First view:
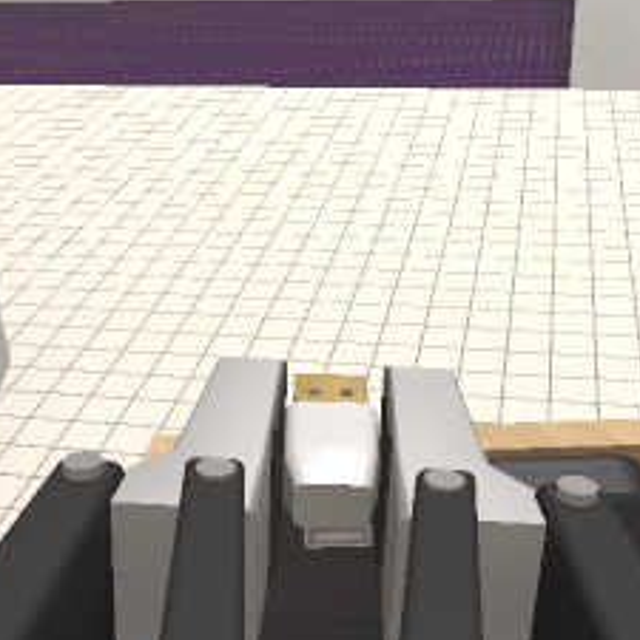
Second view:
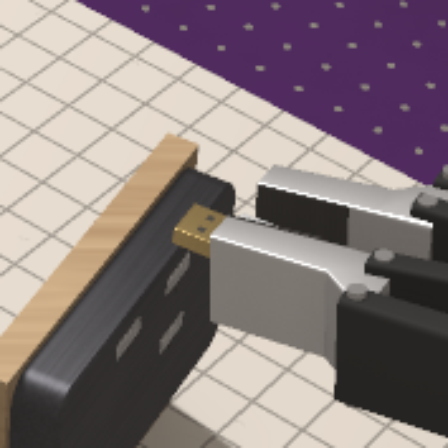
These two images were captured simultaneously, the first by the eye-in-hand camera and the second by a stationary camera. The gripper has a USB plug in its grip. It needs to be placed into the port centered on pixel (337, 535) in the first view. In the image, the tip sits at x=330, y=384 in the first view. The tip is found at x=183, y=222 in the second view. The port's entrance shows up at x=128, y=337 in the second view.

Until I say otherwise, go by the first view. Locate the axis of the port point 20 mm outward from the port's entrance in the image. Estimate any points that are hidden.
x=337, y=607
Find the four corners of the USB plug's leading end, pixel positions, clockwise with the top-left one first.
x=294, y=372, x=366, y=374, x=364, y=396, x=293, y=394
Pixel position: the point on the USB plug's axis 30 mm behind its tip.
x=331, y=500
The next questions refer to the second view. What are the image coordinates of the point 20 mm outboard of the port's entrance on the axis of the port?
x=200, y=366
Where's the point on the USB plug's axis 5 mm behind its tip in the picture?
x=202, y=230
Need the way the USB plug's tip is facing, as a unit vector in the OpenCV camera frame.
[-0.90, -0.39, 0.19]
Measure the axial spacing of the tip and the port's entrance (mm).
11.1 mm
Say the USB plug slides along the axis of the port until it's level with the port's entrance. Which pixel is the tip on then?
x=141, y=206
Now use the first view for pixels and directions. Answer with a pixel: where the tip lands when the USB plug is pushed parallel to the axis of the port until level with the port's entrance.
x=330, y=351
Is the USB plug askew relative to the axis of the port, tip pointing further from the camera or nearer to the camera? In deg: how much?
Nearer, 2 deg
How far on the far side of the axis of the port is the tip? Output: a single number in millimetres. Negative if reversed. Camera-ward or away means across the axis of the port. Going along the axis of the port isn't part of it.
-42.4
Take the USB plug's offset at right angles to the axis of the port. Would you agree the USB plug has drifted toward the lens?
Yes
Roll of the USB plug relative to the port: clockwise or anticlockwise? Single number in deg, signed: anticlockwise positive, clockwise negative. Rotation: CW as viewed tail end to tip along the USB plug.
-5
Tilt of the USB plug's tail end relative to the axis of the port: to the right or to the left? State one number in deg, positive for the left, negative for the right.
-1
